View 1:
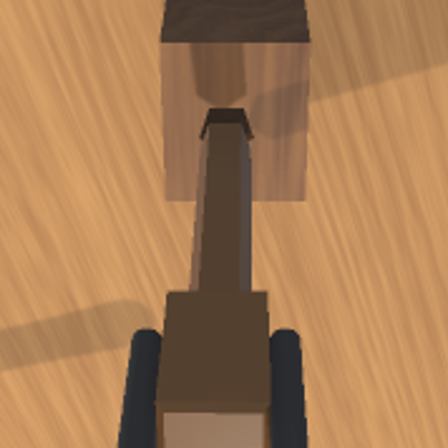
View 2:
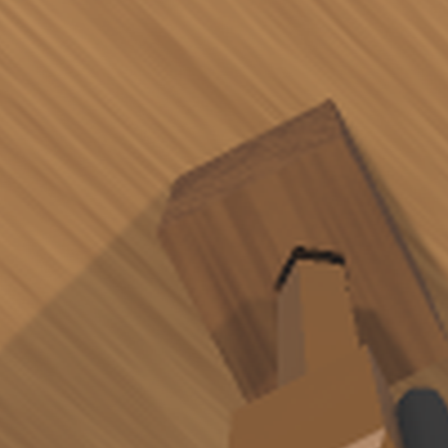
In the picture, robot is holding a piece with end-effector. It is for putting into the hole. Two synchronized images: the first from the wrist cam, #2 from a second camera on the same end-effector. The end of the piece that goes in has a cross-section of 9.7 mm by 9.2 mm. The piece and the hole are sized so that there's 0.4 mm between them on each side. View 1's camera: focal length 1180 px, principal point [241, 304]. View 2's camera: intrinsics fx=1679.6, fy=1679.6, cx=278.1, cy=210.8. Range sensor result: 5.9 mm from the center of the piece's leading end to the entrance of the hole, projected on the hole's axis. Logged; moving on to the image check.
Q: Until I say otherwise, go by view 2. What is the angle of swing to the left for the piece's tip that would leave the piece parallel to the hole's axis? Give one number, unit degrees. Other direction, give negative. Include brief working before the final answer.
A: Tip at [315, 292]
50 mm back along its center line: [328, 403]
If it were straight, that would be at [326, 404]
The difference has a component of 2.3 px to the right
At about 9.8 px/mm, that's 2.3 / 9.8 = 0.2 mm
Its rear end leans asin(0.2 / 50) = 0° that way
Final answer: 0
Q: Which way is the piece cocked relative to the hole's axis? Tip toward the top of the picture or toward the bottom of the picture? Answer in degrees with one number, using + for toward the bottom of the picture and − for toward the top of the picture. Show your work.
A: Tip at [315, 292]
50 mm back along its center line: [328, 403]
If it were straight, that would be at [326, 404]
The difference has a component of 1.1 px toward the top of the picture
At about 9.44 px/mm, that's 1.1 / 9.44 = 0.1 mm
Its rear end leans asin(0.1 / 50) = 0° that way
Final answer: 0
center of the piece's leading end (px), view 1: [225, 142]
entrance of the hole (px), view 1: [226, 129]
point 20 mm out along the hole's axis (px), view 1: [225, 177]
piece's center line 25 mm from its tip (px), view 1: [223, 206]
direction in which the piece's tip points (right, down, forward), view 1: [0.01, -0.55, 0.84]
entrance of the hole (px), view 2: [313, 282]
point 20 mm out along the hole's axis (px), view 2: [316, 318]
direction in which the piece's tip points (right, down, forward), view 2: [0.00, -0.18, 0.98]
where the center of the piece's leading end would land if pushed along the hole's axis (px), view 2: [314, 282]
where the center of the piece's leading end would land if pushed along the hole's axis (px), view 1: [225, 129]
